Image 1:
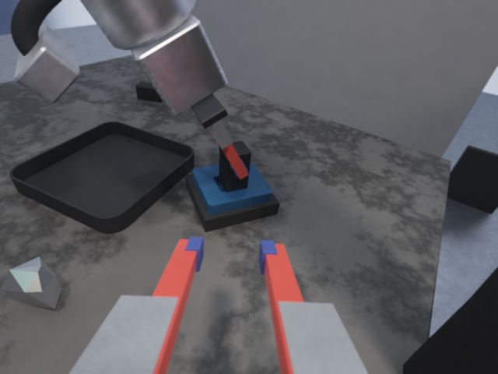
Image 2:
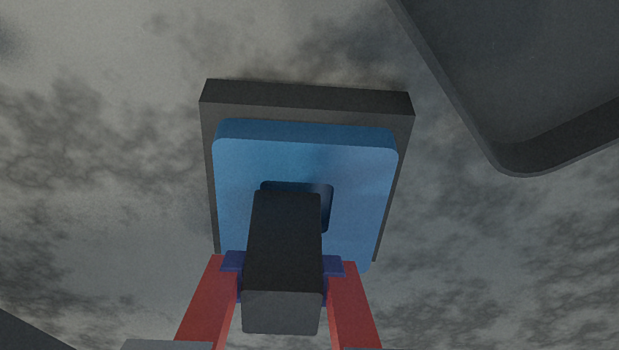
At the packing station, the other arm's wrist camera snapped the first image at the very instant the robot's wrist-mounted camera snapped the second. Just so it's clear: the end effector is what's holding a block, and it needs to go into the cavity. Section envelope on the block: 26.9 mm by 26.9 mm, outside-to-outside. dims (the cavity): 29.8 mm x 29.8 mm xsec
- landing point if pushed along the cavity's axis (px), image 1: (232, 183)
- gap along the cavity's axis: 0.2 mm
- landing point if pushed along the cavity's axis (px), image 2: (286, 213)
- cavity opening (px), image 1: (229, 182)
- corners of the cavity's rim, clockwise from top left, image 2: (259, 180), (335, 184), (327, 233), (259, 230)
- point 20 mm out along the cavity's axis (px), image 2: (294, 245)
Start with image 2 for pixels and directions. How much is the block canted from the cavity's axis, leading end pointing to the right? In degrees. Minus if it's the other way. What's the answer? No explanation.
-0.1
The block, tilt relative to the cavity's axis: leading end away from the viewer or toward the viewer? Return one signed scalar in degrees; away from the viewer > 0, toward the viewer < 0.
0.3
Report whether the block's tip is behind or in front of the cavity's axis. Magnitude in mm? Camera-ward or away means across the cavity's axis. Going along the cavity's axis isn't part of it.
3.5 mm behind
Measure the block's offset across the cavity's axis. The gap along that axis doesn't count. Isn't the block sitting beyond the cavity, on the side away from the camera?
Yes
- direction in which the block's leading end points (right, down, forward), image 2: [0.00, -0.65, 0.76]
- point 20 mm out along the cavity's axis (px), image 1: (229, 168)
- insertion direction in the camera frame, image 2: [0.00, -0.66, 0.75]
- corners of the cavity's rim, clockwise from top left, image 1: (212, 176), (236, 172), (245, 187), (221, 192)
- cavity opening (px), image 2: (295, 208)
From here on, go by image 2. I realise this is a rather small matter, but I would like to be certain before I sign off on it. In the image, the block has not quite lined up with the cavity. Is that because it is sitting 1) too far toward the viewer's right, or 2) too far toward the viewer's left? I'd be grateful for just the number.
2
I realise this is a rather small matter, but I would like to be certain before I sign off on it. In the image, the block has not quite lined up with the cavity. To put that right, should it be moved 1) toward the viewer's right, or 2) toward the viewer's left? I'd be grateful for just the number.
1
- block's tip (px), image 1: (232, 183)
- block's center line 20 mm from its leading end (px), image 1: (233, 169)
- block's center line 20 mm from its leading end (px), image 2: (284, 251)
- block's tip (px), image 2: (286, 214)
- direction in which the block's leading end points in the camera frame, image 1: [-0.09, 0.77, 0.63]
